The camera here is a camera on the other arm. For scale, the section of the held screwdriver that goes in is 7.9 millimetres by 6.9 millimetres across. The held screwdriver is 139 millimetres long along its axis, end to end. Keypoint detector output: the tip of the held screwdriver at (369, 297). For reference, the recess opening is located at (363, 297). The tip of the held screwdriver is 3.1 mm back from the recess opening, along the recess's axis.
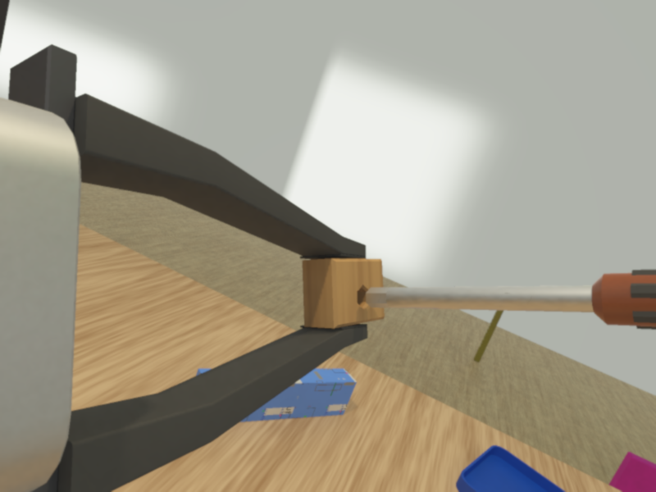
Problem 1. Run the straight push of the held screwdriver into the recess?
Yes. It's lined up and straight, so slide it straight in.

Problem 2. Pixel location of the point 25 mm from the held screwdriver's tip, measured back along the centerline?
(426, 297)

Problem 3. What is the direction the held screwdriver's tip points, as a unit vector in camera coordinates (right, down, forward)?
[-0.78, 0.06, 0.62]

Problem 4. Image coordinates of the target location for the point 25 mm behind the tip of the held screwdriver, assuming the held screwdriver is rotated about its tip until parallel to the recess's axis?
(426, 297)

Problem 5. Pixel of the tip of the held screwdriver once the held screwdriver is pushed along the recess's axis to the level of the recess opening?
(363, 297)

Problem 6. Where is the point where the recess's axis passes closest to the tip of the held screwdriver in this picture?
(369, 297)
